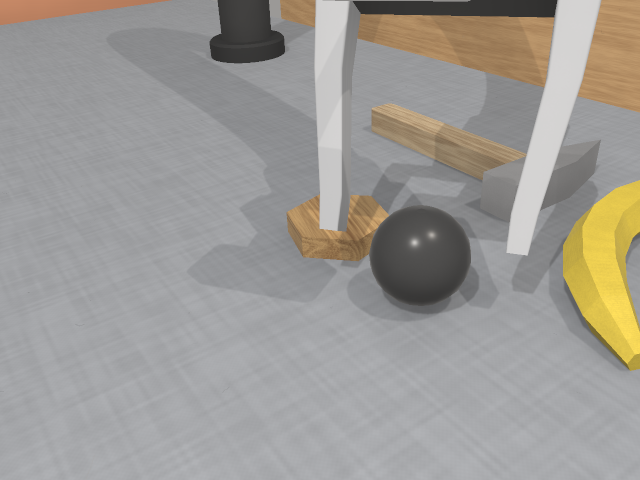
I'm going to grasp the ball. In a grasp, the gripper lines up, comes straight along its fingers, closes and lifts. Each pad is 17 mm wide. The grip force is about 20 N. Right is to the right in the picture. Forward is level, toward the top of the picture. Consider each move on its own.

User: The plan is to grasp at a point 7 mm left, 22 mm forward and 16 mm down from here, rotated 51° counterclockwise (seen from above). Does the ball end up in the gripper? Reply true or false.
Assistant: false

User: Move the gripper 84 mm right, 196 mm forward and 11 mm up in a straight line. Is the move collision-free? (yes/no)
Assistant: yes

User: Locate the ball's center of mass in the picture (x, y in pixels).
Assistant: (419, 255)
